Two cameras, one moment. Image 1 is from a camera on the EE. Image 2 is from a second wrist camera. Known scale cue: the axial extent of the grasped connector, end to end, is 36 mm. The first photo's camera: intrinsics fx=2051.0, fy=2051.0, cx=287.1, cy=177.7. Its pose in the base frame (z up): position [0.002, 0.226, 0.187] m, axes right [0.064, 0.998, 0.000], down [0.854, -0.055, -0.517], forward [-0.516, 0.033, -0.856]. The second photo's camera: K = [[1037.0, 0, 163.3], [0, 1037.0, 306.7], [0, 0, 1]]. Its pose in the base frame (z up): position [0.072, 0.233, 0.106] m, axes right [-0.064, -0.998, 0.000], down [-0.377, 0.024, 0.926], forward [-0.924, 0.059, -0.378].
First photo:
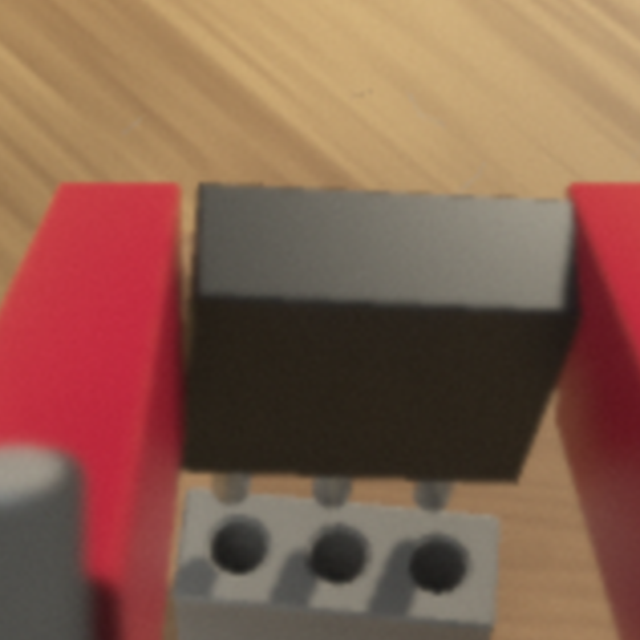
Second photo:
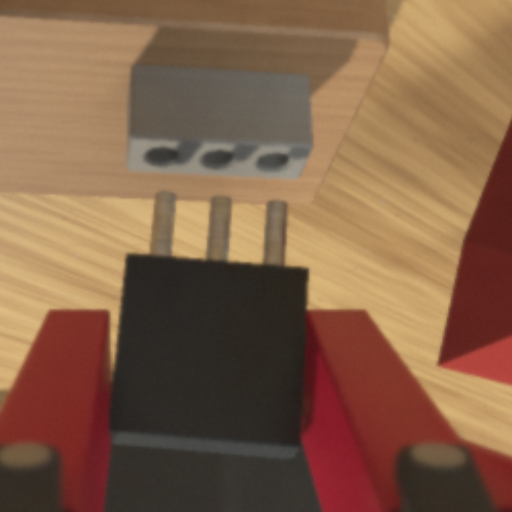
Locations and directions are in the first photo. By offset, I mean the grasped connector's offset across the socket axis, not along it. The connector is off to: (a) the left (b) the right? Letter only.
a

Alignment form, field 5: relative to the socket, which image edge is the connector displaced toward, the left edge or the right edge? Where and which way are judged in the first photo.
Left edge

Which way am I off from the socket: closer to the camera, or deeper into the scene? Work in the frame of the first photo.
Deeper into the scene.

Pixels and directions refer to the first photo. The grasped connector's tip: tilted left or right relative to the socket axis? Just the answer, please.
left

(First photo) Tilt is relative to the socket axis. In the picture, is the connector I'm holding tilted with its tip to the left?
Yes
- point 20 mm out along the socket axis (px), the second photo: [221, 289]
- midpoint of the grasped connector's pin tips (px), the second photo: [221, 199]
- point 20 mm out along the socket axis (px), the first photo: [343, 455]

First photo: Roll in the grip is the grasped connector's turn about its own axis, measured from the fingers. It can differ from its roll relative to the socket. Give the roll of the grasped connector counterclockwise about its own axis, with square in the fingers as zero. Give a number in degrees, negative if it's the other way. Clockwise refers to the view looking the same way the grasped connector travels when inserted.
0
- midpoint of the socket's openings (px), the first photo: [337, 555]

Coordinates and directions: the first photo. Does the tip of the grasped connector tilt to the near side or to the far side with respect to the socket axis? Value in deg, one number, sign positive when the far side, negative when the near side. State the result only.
-4
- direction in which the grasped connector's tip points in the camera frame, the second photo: [0.09, -0.94, 0.32]
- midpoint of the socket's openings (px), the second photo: [218, 159]

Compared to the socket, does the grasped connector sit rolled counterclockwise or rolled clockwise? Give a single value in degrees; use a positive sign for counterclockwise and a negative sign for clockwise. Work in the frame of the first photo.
6

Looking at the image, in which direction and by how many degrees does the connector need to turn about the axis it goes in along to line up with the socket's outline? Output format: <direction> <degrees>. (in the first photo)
clockwise 6
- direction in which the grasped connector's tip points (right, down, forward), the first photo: [-0.09, 0.57, 0.82]
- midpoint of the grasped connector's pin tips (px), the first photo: [331, 490]
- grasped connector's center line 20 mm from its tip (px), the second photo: [211, 332]
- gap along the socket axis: 4 mm
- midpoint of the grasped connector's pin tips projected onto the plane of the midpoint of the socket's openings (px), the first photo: [330, 511]
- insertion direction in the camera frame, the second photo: [0.00, -0.93, 0.38]
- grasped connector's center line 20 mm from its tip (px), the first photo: [361, 365]
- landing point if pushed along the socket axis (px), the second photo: [220, 173]

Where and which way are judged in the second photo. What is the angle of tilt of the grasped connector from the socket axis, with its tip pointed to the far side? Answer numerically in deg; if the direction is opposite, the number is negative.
-3

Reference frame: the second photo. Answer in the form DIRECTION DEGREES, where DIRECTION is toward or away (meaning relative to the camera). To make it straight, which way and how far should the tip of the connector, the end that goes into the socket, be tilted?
away 3

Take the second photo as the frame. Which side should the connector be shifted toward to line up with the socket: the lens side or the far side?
the lens side

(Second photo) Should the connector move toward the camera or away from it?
toward
